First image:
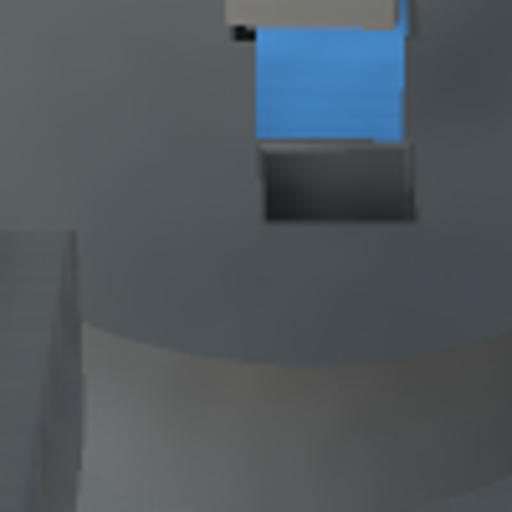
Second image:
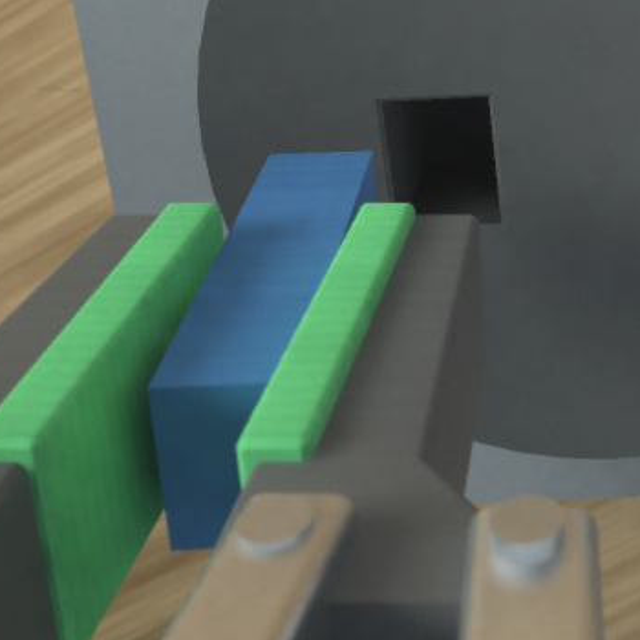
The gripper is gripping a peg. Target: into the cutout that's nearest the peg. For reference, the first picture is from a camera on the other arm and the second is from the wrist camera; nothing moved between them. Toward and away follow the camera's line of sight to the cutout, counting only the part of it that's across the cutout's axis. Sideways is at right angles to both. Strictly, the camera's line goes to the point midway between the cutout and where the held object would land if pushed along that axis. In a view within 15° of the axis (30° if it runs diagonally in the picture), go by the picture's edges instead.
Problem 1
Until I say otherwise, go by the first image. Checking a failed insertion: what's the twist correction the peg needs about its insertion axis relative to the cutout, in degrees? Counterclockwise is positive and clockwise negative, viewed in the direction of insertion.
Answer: 2.8°
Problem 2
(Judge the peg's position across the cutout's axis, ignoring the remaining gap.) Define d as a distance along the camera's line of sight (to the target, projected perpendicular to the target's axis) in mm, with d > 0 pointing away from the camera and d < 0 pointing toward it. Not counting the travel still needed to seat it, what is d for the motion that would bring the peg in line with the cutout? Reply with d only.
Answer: 9.6
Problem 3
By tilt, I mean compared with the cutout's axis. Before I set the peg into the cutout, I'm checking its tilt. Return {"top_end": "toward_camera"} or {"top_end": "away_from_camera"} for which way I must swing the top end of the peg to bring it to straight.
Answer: {"top_end": "toward_camera"}
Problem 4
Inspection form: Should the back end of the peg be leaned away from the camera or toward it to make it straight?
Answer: The back end should be leaned 4.9° toward the camera.
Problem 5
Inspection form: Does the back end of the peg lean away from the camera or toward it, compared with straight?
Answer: The back end leans 4.9° away from the camera.
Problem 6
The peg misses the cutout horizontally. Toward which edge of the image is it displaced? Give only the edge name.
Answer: left
